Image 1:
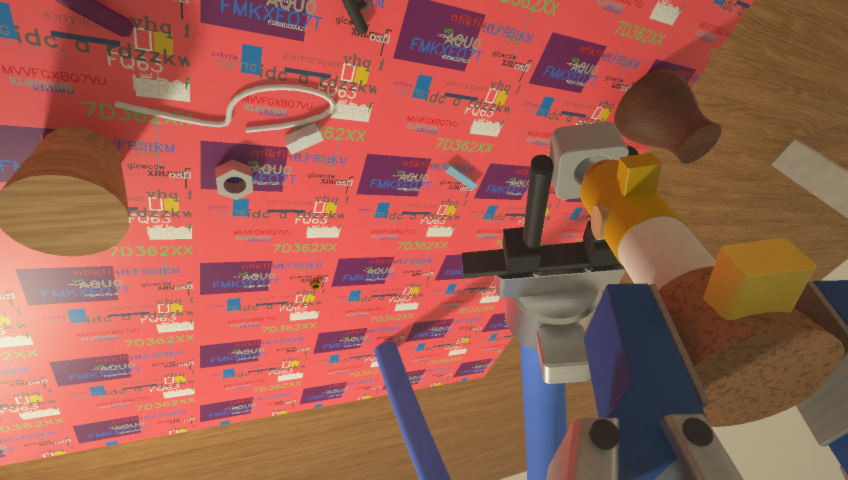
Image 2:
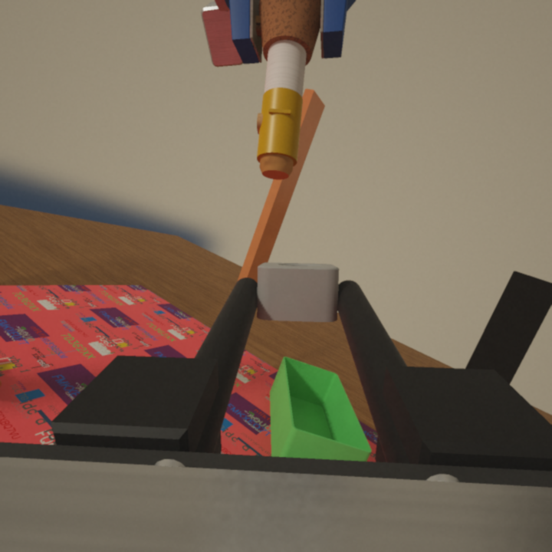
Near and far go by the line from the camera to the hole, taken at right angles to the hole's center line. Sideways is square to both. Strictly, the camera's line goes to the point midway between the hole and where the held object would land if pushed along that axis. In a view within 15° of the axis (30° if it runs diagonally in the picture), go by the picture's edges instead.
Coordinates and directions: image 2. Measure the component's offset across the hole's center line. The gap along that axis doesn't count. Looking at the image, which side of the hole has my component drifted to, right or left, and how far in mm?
Left, 12.1 mm
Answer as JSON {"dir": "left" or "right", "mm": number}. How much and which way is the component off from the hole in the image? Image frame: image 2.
{"dir": "left", "mm": 12.1}
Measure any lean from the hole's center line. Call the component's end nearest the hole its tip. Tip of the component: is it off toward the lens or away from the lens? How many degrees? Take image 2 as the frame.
Toward the lens, 7.6°
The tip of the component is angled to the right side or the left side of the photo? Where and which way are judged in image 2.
It is angled to the left side.
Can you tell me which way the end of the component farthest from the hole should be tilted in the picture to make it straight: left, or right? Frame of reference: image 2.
Left
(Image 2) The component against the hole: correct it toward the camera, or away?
toward the camera
